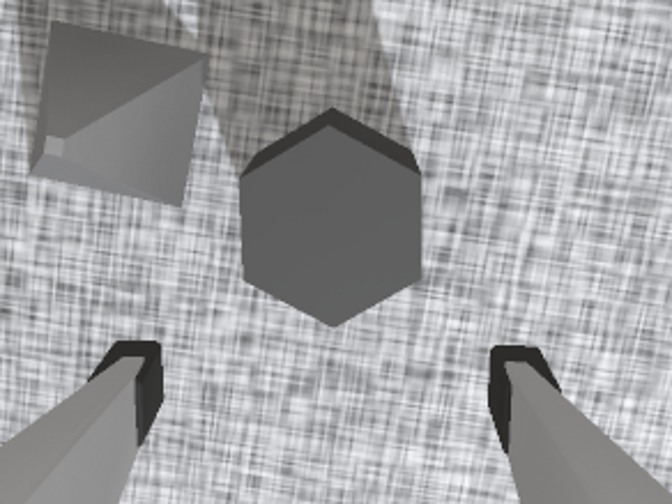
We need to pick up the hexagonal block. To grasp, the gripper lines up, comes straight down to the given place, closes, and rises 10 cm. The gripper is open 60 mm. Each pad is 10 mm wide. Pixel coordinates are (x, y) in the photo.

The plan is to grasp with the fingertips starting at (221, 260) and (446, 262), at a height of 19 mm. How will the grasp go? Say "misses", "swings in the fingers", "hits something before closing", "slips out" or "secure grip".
secure grip
